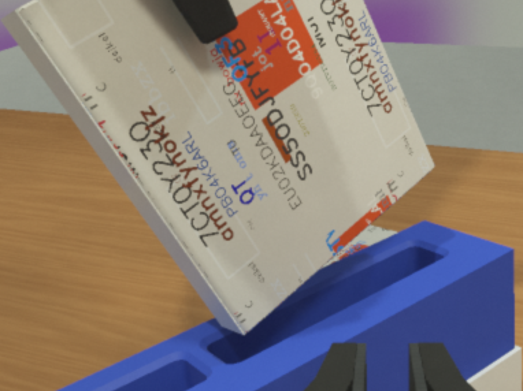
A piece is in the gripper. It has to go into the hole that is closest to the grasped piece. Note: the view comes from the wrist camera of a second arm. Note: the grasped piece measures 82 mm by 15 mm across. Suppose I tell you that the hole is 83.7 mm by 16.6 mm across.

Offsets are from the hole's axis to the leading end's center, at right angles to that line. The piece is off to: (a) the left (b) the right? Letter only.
b

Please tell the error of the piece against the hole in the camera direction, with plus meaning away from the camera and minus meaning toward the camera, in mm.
+1.4 mm

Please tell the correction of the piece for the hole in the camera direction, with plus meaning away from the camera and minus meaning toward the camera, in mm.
-1.4 mm

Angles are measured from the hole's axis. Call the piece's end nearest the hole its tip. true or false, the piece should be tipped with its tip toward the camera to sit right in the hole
true

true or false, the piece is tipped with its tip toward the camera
false

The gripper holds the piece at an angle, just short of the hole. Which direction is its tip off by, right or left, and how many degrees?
Right, 18.6 degrees

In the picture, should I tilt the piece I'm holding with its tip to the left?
Yes

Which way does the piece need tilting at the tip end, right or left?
Left
